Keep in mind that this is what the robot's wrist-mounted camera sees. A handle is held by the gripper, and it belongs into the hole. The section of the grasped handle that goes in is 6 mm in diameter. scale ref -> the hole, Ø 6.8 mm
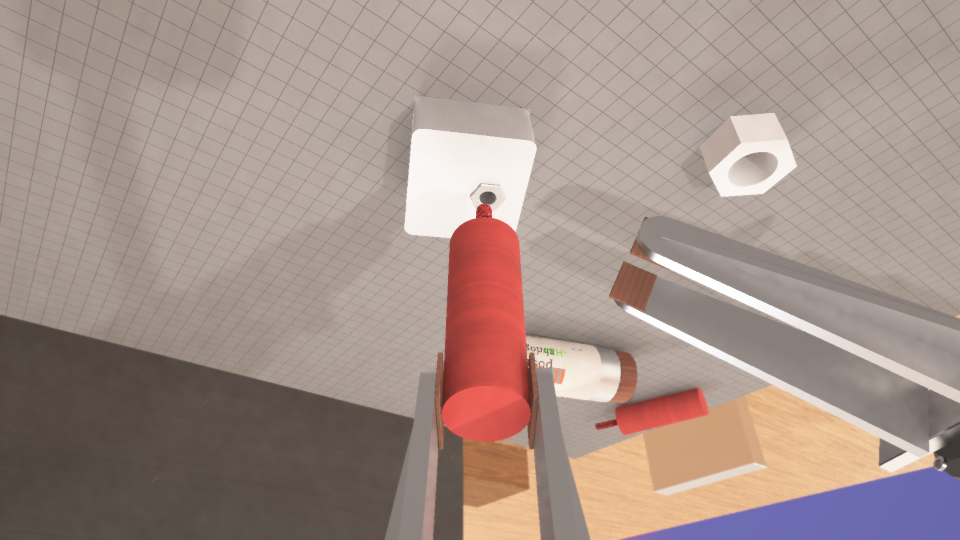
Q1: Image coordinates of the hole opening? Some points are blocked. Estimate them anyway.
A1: [487, 198]
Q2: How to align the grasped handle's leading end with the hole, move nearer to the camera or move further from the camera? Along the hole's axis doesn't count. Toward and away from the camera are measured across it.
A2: further
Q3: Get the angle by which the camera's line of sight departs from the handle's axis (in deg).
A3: 32.4 degrees
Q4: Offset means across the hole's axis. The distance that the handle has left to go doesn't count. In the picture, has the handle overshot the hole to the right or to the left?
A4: It has overshot to the left.
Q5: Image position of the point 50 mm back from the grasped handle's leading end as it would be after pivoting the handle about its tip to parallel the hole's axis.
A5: [492, 308]
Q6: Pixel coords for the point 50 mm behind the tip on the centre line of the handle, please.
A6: [485, 297]
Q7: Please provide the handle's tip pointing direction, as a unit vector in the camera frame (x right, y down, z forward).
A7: [0.00, -0.62, 0.78]
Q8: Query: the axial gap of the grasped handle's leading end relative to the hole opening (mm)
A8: 20.4 mm
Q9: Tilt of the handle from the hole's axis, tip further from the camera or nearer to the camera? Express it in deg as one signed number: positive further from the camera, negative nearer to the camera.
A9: 5.4
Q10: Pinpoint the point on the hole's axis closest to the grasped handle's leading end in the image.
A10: [490, 230]
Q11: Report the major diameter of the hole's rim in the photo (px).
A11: 16 px
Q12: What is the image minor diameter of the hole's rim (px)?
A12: 13 px
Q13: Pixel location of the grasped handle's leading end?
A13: [484, 210]
